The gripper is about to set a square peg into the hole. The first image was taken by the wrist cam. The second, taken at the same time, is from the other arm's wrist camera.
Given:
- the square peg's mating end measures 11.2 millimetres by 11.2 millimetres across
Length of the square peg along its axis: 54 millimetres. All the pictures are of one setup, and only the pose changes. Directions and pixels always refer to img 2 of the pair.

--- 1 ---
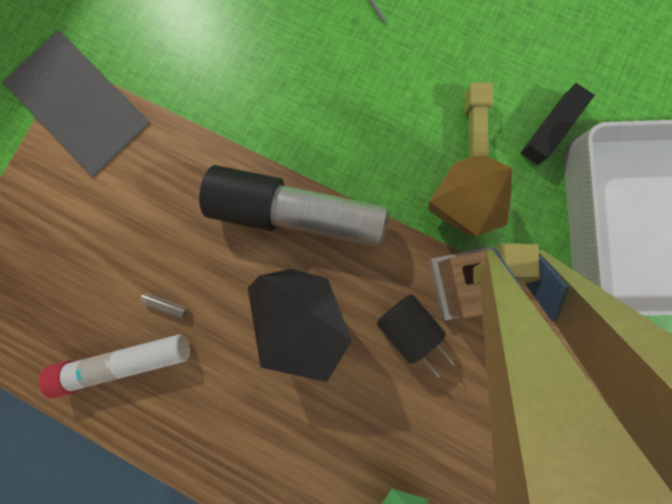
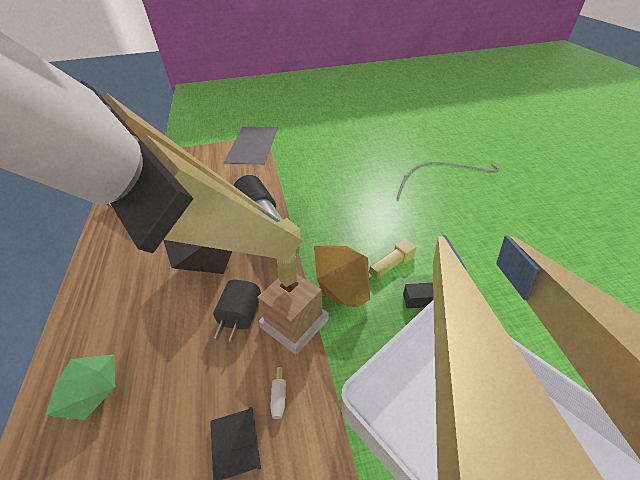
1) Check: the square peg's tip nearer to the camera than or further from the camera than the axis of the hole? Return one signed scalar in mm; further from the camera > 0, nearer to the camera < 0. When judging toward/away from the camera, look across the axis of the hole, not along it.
-2.8

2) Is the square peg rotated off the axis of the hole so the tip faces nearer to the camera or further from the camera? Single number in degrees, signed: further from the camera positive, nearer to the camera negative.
-3

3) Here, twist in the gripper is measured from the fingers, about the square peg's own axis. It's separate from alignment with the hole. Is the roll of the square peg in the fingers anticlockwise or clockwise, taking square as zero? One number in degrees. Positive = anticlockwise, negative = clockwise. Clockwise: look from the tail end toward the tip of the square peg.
-1

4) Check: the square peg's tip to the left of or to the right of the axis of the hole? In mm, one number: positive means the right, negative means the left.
-0.5

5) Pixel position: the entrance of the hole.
[289, 284]

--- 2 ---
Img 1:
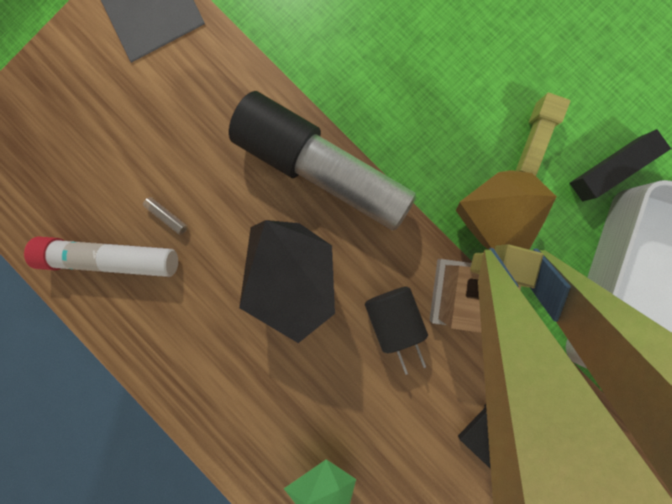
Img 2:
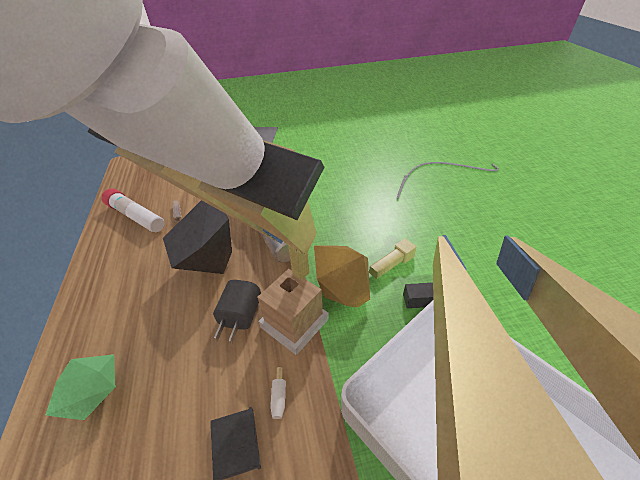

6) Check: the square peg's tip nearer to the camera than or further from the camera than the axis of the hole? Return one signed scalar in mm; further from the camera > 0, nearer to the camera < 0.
9.6

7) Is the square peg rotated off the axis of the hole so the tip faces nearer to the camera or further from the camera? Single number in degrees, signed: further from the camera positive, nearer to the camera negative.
0

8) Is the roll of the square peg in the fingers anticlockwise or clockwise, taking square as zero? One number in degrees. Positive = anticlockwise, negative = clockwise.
-14

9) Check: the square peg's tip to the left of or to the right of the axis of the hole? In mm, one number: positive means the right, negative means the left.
11.0

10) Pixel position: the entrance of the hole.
[289, 284]

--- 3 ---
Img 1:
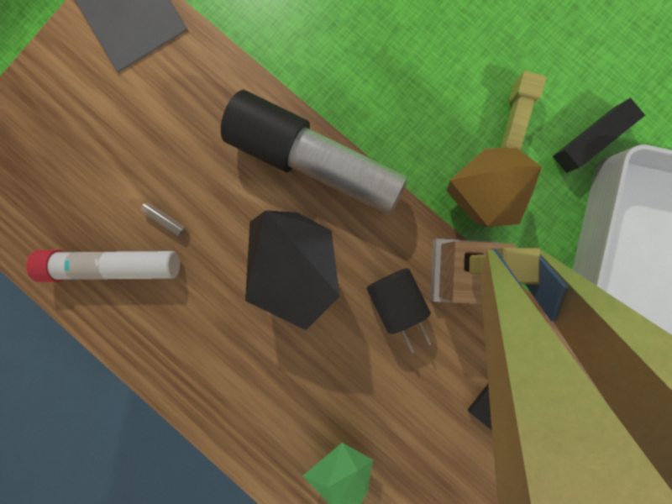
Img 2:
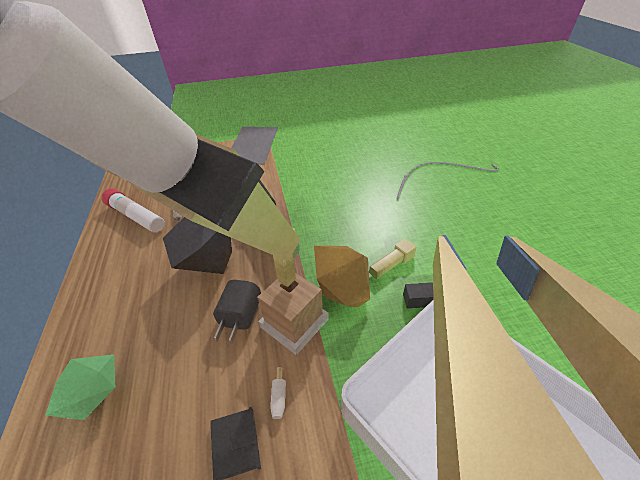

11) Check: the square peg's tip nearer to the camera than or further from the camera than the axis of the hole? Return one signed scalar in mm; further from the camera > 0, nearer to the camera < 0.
-1.1

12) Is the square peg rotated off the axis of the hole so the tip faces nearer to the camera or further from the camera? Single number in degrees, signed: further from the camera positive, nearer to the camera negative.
0

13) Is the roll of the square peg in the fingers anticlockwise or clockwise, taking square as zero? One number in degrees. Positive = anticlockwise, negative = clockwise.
0

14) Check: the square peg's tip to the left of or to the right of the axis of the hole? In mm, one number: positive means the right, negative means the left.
-1.0

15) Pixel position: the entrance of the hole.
[289, 284]
